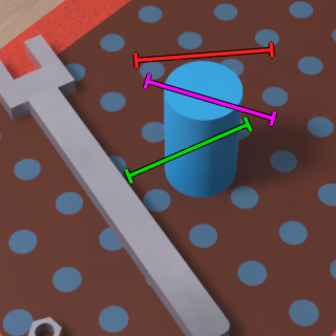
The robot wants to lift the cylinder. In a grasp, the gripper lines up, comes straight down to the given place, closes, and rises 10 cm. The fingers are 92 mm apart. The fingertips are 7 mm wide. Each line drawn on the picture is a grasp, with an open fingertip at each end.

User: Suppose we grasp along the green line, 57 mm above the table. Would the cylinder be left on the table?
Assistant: Yes.
